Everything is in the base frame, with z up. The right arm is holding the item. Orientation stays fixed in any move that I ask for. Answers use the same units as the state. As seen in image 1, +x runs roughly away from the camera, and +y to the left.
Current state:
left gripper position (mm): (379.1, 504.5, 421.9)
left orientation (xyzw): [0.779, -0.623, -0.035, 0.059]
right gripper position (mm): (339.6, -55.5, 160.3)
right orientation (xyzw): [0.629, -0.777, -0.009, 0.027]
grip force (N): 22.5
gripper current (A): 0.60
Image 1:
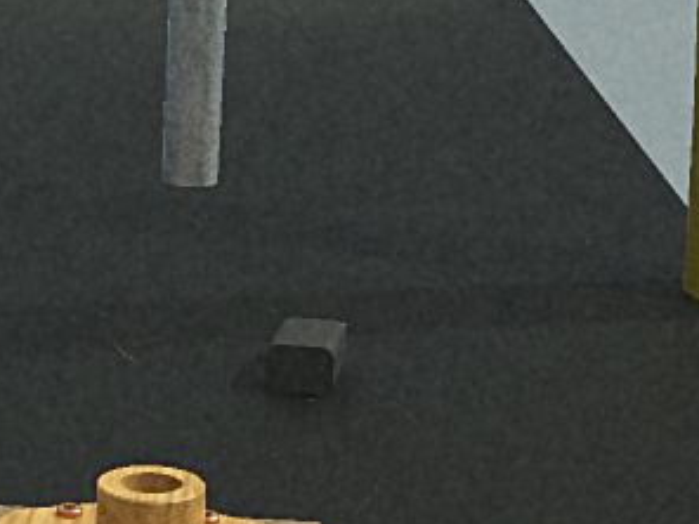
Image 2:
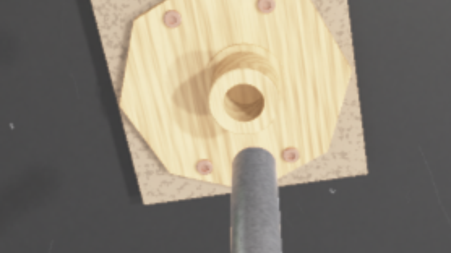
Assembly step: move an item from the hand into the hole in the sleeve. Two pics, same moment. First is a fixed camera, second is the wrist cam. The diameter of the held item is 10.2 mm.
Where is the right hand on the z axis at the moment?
160.3
